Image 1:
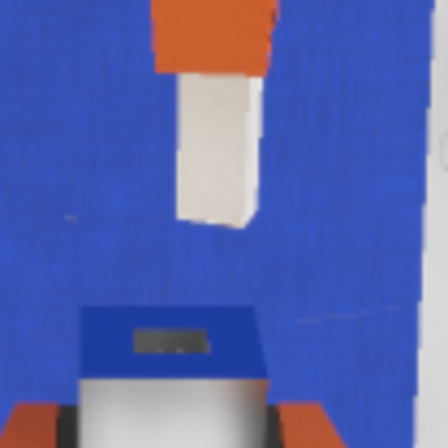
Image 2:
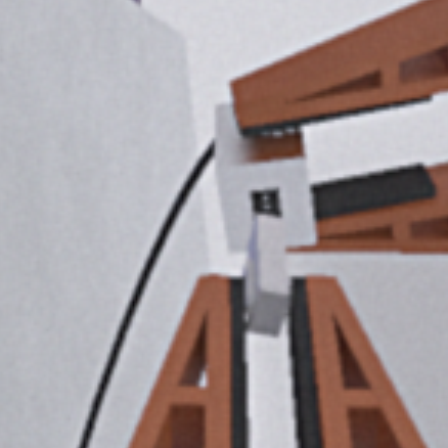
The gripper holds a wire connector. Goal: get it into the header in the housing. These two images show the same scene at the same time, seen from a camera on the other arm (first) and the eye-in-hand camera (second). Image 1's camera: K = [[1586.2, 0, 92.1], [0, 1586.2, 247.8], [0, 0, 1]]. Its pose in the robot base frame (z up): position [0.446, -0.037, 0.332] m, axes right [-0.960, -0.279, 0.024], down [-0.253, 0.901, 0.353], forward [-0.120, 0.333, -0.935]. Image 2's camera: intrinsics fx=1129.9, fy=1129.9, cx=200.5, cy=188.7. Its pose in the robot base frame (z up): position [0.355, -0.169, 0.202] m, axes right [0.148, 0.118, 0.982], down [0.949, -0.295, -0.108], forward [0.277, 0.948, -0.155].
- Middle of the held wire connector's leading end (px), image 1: (216, 216)
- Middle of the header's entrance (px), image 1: (170, 340)
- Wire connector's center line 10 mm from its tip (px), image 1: (219, 122)
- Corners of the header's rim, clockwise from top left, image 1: (132, 329), (206, 329), (209, 352), (133, 352)
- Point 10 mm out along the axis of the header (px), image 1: (172, 252)
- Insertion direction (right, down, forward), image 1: [0.00, 0.91, 0.41]
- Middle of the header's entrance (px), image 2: (266, 207)
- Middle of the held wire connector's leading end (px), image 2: (264, 232)
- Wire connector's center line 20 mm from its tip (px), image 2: (269, 307)
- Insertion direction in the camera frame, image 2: [0.02, -0.54, 0.84]
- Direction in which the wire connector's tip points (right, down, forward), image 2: [0.01, -0.54, 0.84]
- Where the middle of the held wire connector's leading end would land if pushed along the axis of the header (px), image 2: (262, 187)
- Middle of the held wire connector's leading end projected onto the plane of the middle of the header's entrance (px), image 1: (212, 339)

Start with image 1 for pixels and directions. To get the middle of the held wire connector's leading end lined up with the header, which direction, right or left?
Left

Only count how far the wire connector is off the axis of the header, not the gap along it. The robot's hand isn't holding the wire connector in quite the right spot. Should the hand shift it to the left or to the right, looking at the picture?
It should shift it to the left.

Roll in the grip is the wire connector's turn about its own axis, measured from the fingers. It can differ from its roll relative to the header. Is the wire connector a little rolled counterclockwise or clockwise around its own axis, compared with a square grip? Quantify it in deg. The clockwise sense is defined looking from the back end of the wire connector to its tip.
Clockwise, 12°

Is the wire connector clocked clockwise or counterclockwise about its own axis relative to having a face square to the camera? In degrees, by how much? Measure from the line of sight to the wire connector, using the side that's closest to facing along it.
Hard to tell from this view: somewhere between 21° clockwise and 8° counterclockwise. A closer look or another angle would help.

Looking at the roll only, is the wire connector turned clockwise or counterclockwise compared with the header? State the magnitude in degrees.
Clockwise, 21°

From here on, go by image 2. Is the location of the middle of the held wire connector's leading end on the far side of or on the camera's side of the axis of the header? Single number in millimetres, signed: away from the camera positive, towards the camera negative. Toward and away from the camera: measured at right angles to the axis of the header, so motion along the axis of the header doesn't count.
-4.3

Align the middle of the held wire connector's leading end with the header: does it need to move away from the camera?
Yes
